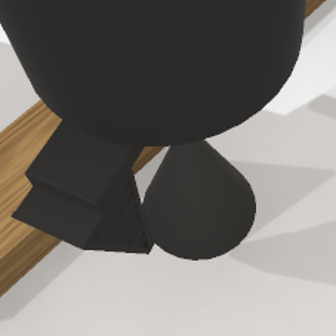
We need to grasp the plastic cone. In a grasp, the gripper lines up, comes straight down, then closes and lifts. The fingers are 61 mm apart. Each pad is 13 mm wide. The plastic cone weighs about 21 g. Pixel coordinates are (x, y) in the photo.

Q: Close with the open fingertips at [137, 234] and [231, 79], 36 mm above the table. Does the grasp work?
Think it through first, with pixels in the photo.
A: Way in: clear.
The fingers overlap it by 13 mm from their tips.
Width at the pads: 11 mm
Once gripped, the pads press on it about 20° from head-on.
Weight: about 21 g
Center of mass: [195, 189], 0 mm horizontally from the middle of where it's gripped
The pads can hold that.
Answer: Yes
